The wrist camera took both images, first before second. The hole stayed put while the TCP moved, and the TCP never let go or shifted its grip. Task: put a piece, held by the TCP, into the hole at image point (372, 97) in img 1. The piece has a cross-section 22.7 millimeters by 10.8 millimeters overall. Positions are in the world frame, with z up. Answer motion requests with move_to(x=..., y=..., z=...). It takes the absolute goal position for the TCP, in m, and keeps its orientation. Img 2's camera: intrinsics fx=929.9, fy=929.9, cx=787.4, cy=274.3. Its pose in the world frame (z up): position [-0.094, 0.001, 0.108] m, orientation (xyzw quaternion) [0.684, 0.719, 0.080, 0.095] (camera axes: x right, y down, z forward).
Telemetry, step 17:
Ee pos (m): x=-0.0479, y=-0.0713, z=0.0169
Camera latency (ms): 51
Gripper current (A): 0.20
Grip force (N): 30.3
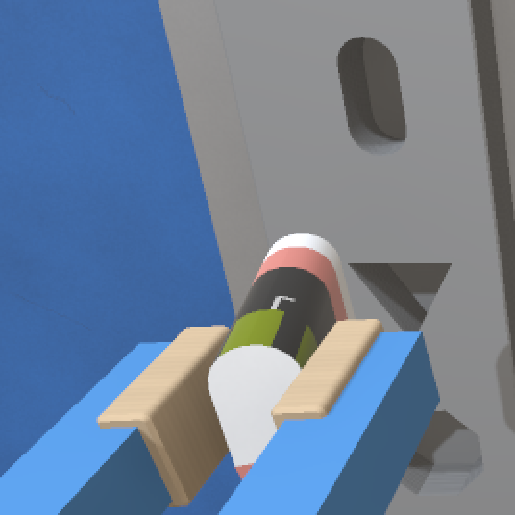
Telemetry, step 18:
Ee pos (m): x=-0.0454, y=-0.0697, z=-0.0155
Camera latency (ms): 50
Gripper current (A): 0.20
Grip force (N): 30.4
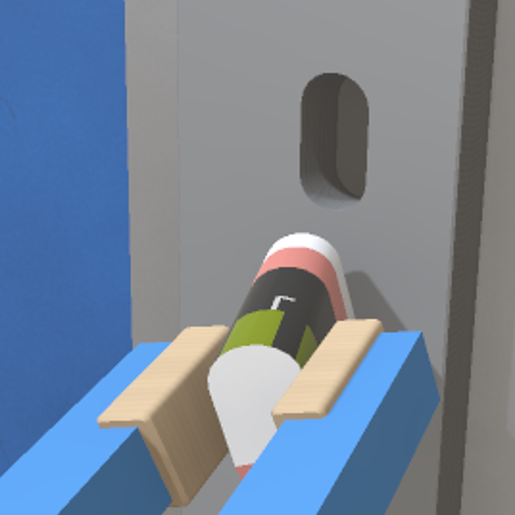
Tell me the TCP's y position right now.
-0.0697
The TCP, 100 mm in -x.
move_to(x=-0.1454, y=-0.0697, z=-0.0155)
